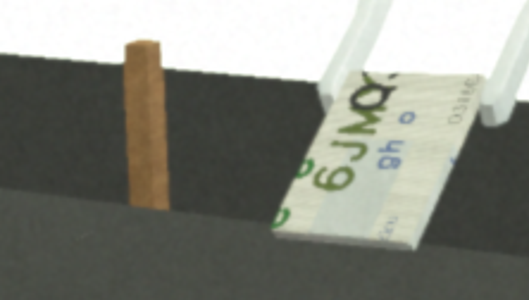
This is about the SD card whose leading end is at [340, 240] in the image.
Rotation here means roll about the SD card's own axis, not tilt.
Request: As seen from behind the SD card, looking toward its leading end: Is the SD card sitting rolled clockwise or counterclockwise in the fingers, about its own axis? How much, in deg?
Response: Clockwise, 7°
